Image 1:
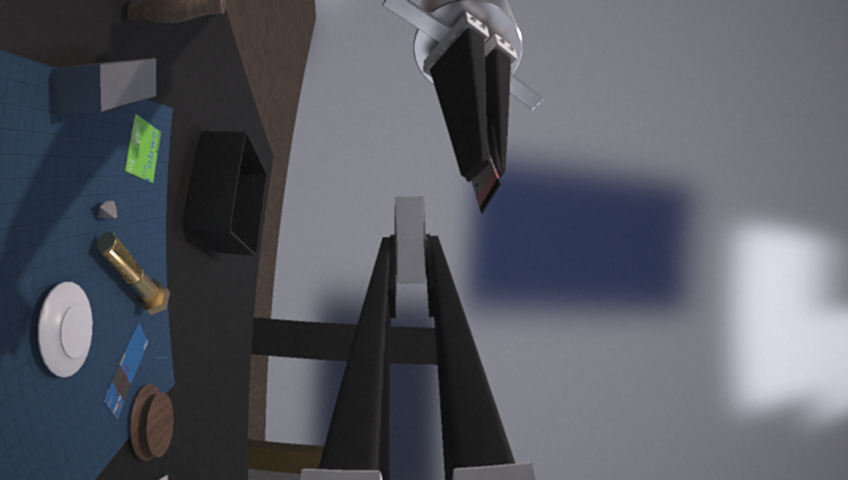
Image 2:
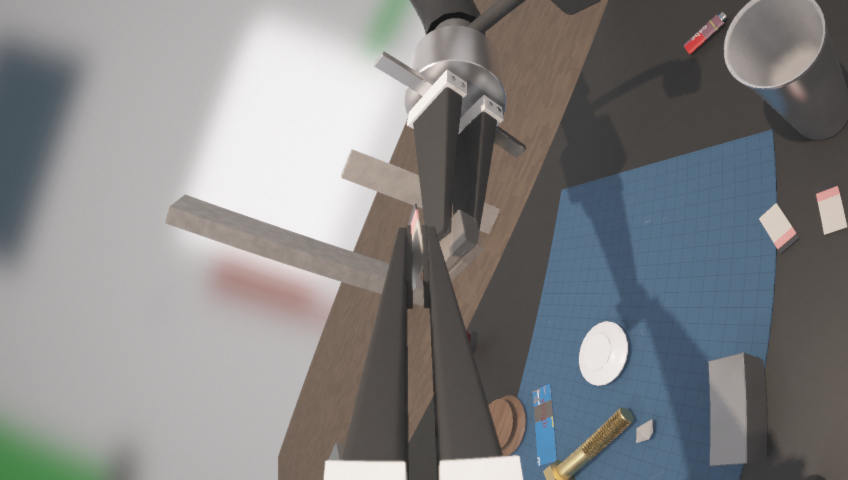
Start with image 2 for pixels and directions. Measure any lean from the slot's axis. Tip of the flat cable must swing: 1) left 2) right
2
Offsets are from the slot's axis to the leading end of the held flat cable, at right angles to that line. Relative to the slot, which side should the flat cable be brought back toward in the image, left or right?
Right
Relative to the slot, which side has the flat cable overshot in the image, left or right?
Left
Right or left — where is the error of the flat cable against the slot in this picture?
Left
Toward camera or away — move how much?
31.7 mm away from the camera.
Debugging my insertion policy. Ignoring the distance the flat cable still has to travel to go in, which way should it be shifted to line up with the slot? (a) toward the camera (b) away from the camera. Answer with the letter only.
b
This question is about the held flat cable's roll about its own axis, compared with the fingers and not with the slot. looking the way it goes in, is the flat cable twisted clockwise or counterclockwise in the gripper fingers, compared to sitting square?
clockwise
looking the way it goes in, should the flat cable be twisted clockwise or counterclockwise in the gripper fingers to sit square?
counterclockwise
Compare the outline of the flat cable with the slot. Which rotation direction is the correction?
Clockwise
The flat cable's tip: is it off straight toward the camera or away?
Toward, by 5°.
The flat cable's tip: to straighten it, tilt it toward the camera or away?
Away, by 5°.
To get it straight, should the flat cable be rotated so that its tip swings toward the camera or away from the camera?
Away from the camera
